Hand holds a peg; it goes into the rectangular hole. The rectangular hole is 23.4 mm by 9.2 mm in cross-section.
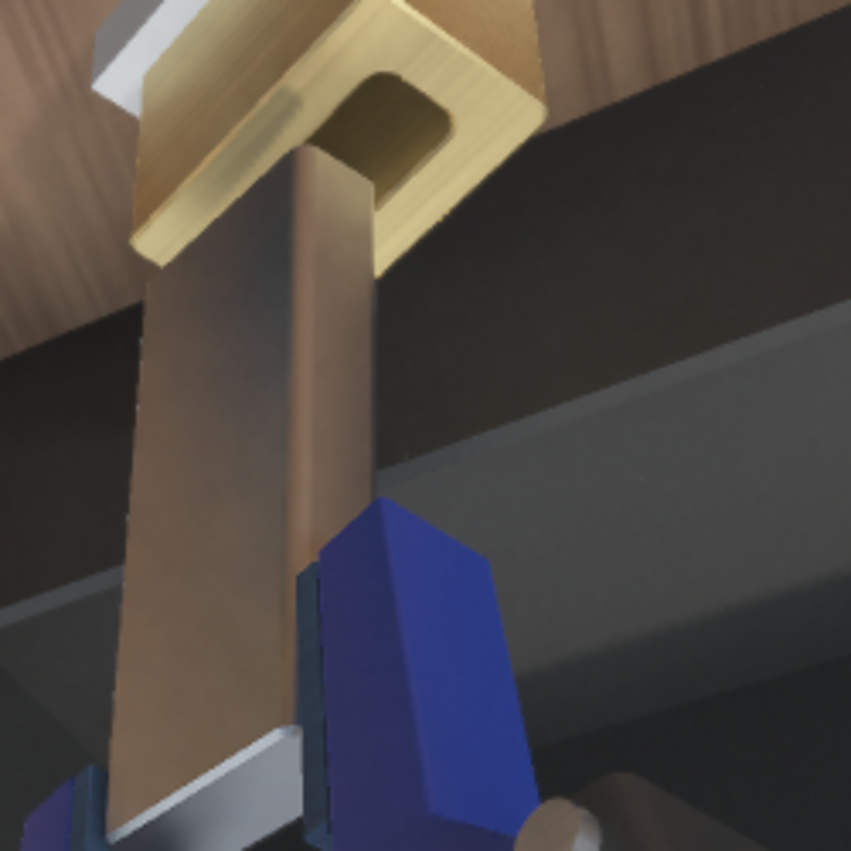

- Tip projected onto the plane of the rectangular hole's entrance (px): [257, 179]
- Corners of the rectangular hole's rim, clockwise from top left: [380, 67], [461, 124], [290, 288], [211, 239]
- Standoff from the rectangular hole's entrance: 0.78 cm
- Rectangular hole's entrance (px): [333, 183]
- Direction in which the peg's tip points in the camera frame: [0.03, -0.83, 0.55]
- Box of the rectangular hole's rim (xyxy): [211, 67, 461, 288]
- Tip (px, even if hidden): [257, 236]
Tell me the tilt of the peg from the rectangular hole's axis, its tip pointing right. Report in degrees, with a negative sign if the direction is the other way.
1
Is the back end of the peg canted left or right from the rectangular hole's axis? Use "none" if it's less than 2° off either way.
none
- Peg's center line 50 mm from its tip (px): [238, 735]
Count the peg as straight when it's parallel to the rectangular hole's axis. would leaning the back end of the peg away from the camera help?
no
